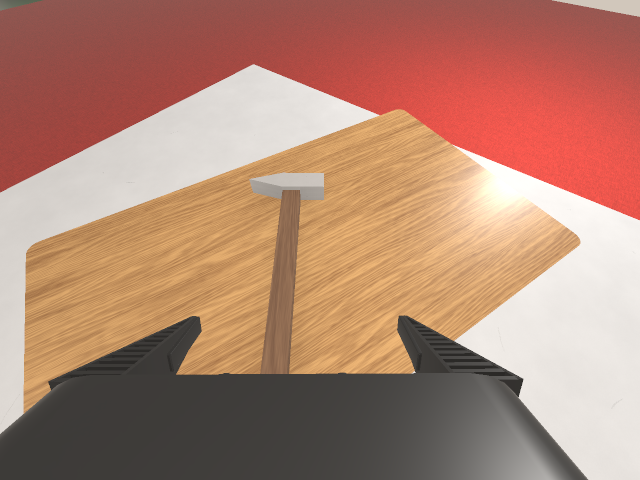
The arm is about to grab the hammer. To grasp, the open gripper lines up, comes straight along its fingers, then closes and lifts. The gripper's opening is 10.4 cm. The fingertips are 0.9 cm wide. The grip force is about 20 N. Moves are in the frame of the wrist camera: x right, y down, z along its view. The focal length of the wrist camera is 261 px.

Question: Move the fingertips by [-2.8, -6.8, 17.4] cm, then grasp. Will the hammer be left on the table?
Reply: No
